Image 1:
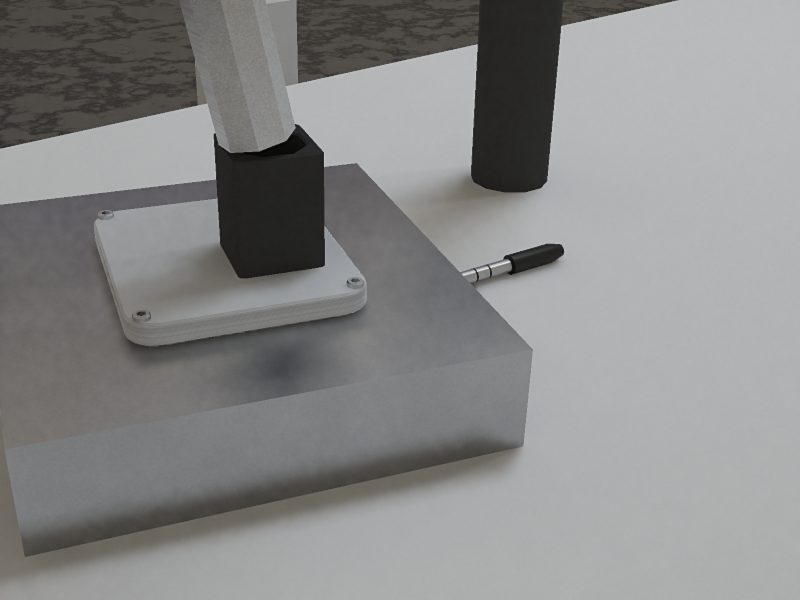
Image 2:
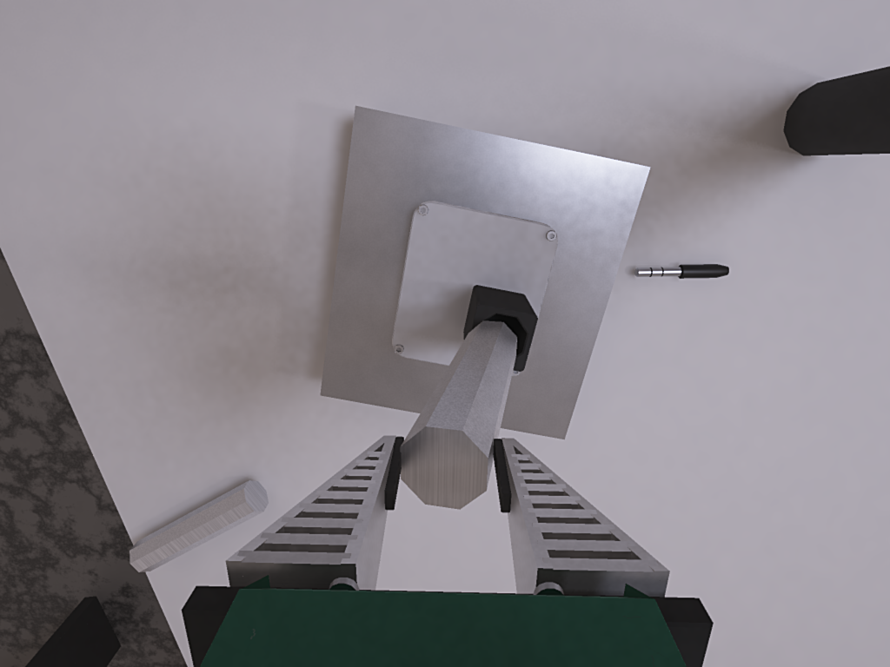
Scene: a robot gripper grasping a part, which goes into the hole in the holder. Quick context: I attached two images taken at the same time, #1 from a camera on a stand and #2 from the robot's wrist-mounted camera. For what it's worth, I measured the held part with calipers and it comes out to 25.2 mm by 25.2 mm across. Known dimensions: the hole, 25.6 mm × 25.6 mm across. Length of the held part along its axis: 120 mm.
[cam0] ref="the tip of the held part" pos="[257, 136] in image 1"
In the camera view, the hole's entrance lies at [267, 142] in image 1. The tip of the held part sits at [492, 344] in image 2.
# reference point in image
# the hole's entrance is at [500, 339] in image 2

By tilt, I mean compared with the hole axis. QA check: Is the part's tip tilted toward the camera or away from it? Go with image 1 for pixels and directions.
The tip is tilted 2° away from the camera.
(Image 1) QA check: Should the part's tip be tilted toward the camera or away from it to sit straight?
The tip should be tilted 2° toward the camera.
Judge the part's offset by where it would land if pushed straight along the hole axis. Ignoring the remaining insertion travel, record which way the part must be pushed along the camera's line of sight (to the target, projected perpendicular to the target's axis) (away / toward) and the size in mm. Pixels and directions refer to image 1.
Away, 3.8 mm
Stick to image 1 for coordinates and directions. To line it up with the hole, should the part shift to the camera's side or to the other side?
the other side
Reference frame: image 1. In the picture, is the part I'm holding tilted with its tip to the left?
No
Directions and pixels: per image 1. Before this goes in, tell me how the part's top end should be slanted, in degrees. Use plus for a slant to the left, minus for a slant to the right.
-11°
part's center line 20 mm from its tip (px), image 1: [243, 82]
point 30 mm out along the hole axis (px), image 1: [264, 58]
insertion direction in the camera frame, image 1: [-0.03, 0.88, 0.48]
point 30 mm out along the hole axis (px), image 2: [506, 360]
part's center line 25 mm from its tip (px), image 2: [485, 360]
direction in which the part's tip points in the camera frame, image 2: [0.21, -0.27, 0.94]
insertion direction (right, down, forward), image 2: [0.02, -0.32, 0.95]
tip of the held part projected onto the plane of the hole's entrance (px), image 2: [491, 342]
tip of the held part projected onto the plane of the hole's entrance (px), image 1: [257, 146]
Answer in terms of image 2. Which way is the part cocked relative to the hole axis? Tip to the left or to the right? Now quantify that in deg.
10 degrees right
